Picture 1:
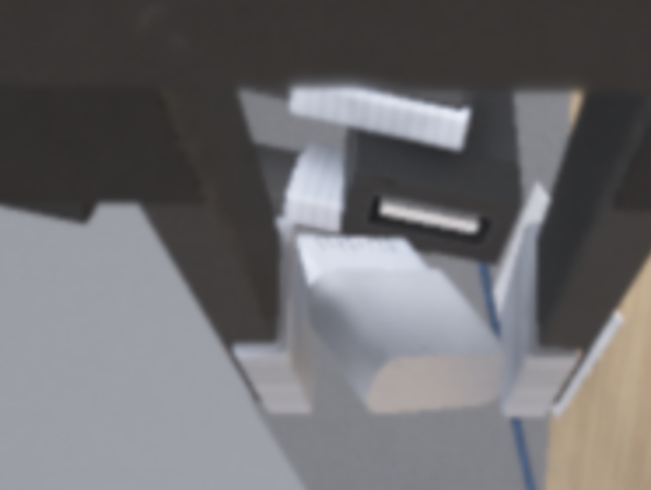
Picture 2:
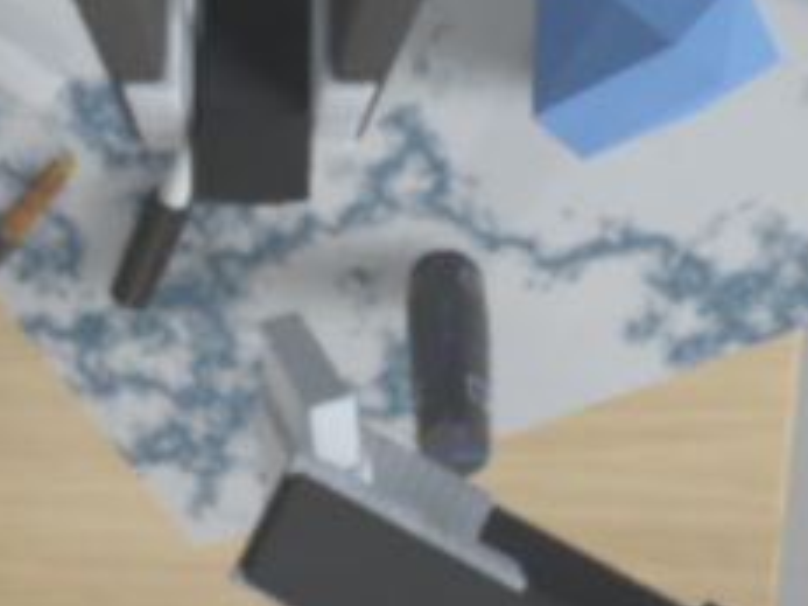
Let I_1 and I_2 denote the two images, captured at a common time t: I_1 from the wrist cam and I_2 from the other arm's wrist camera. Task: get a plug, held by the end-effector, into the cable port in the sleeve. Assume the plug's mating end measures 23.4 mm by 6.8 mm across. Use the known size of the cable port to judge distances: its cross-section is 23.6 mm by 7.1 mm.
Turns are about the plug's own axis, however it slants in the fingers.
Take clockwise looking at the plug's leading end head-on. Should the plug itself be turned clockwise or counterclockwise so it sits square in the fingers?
Clockwise

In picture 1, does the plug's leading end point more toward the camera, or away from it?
Away
